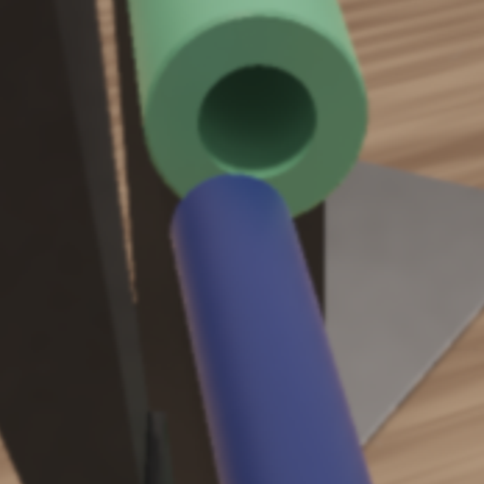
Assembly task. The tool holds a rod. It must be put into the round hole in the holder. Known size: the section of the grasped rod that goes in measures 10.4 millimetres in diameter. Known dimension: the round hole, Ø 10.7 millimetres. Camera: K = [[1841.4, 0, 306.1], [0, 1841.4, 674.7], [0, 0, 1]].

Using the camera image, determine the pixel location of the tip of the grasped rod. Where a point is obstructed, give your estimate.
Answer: [229, 222]
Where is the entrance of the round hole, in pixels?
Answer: [257, 122]
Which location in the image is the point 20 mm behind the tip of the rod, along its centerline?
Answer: [259, 341]
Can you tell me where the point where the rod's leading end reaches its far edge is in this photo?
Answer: [238, 261]
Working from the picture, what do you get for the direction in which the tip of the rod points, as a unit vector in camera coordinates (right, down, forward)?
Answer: [-0.15, -0.65, 0.75]
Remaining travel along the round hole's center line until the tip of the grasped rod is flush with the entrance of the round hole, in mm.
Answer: 9.8 mm
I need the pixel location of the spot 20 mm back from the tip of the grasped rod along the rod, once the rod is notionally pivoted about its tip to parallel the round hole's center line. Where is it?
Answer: [252, 345]
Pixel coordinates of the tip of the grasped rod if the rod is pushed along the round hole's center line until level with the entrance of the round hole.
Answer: [220, 170]
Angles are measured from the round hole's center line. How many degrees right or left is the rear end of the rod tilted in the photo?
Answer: 2° right.
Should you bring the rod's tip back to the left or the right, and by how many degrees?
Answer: The right, 2°
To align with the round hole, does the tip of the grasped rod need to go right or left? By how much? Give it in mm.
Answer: 4.1 mm right
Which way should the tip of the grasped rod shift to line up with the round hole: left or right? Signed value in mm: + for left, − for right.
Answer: -4.1
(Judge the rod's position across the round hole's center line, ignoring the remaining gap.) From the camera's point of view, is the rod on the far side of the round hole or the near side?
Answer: The far side
